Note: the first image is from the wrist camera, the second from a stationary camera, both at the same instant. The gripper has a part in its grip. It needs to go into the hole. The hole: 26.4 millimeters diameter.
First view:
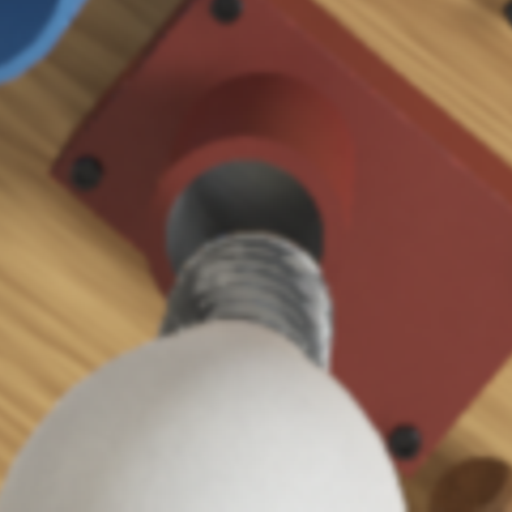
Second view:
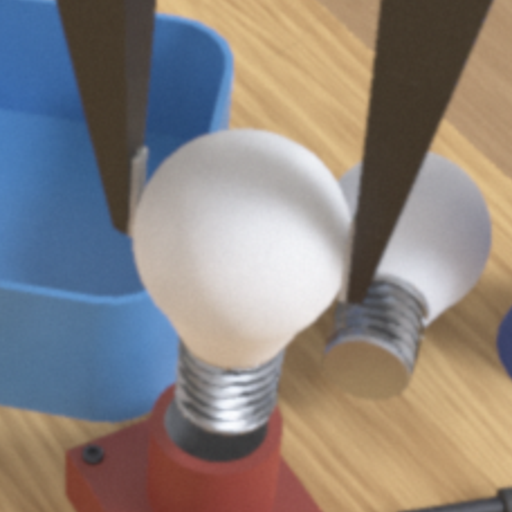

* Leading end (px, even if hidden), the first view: [250, 309]
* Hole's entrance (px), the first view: [245, 238]
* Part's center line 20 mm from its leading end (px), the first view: [235, 387]
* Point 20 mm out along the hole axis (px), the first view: [229, 304]
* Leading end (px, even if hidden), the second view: [225, 396]
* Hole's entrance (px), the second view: [216, 422]
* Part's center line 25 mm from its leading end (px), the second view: [232, 329]
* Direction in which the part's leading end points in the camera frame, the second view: [0.00, 0.71, 0.71]
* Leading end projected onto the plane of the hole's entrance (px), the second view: [221, 435]
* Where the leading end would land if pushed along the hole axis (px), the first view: [261, 260]
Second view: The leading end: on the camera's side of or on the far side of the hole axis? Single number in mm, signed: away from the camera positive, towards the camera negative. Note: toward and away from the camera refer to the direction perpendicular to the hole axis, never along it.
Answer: -4.1
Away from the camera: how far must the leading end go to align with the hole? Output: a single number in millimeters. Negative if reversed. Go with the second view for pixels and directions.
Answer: +4.1
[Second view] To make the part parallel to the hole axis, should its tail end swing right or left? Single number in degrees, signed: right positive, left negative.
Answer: 0
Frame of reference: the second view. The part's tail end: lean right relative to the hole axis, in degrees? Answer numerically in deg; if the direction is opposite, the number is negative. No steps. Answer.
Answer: 0
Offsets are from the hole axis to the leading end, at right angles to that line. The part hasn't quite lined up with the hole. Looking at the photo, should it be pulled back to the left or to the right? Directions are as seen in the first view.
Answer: It should be pulled back to the left.
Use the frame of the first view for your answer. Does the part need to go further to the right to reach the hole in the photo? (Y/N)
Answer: N
